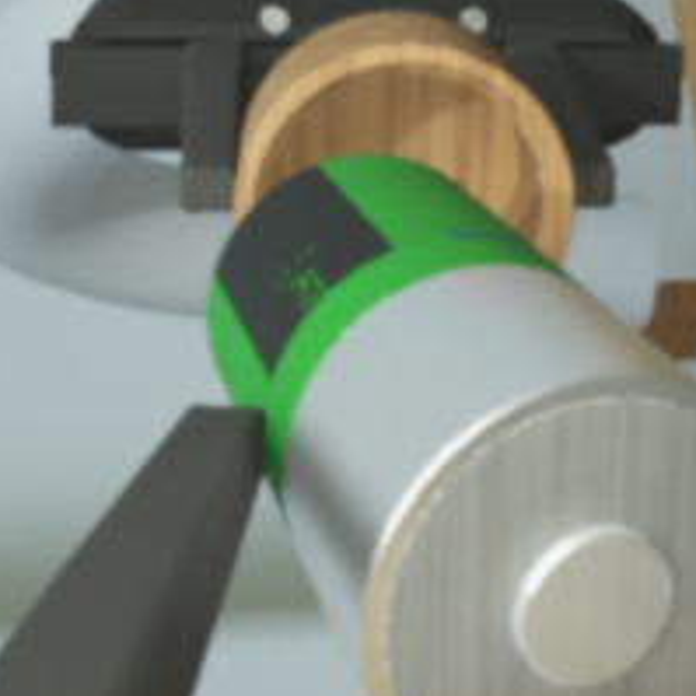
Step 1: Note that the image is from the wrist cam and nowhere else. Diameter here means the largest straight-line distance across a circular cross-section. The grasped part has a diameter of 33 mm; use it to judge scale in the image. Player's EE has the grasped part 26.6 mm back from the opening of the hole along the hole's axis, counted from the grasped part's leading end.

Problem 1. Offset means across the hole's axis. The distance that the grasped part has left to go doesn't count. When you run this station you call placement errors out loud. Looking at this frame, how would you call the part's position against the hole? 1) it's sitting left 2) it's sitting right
1

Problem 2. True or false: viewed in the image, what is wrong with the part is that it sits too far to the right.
False

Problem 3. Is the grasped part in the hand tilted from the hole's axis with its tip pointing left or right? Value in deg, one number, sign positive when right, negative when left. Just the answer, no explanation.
-12

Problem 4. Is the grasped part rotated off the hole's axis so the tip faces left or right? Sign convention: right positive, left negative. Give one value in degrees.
-12

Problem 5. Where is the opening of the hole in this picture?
x=407, y=212

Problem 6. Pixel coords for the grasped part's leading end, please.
x=359, y=301

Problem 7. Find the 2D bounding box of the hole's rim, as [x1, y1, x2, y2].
[268, 77, 544, 342]

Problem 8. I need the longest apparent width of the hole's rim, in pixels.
279

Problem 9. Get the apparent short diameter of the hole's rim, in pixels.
263

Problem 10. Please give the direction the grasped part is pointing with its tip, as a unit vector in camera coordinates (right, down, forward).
[-0.35, -0.18, 0.92]

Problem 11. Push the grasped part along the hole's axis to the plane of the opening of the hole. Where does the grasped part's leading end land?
x=349, y=223

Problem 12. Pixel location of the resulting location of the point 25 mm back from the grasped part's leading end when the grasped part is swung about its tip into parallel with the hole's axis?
x=372, y=402

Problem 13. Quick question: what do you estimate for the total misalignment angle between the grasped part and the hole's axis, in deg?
12
